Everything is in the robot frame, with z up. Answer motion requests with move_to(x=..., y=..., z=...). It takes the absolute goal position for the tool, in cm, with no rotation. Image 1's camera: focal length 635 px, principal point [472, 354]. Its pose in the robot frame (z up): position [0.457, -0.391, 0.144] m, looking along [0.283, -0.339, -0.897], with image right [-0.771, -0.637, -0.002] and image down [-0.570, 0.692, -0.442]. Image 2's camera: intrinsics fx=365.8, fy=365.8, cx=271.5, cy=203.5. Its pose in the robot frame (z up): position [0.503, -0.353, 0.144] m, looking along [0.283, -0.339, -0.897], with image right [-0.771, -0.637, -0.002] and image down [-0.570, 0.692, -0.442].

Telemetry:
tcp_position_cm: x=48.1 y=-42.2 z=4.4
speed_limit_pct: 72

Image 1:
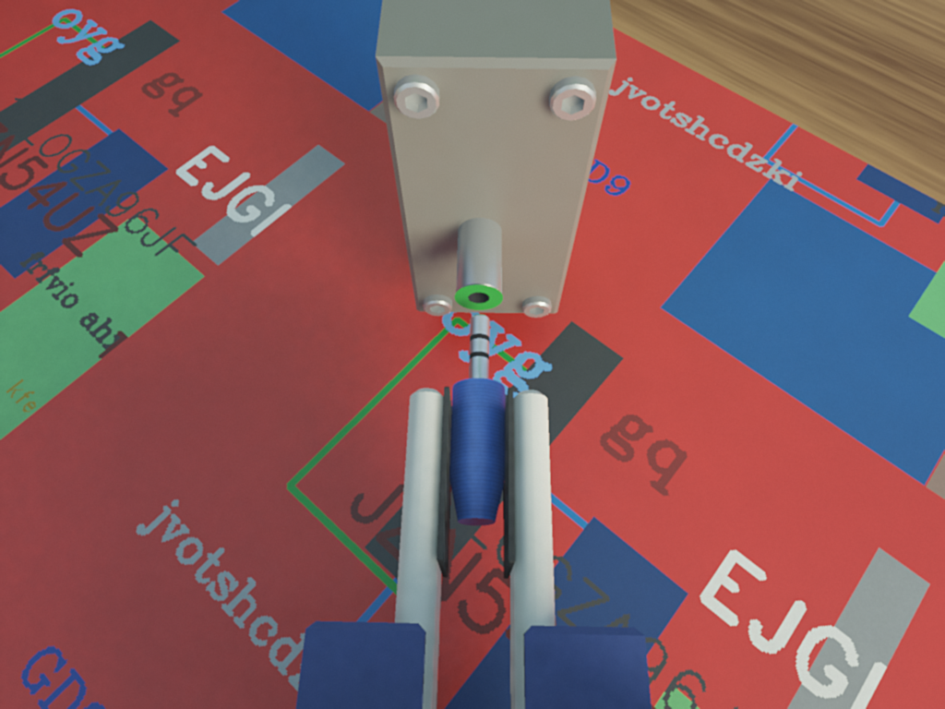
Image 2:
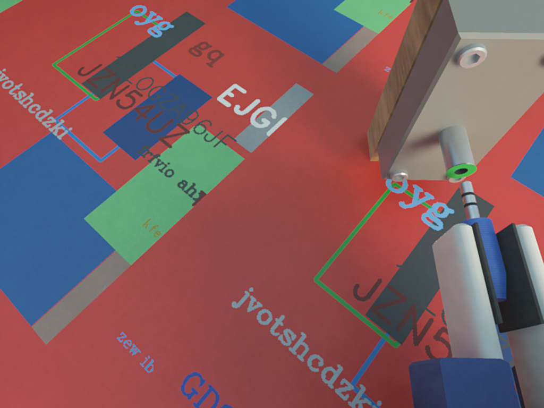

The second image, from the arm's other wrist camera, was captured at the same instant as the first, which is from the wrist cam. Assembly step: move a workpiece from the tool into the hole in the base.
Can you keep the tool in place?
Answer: move_to(x=48.1, y=-42.2, z=4.4)
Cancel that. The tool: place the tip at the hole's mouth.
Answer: move_to(x=48.4, y=-42.5, z=4.4)
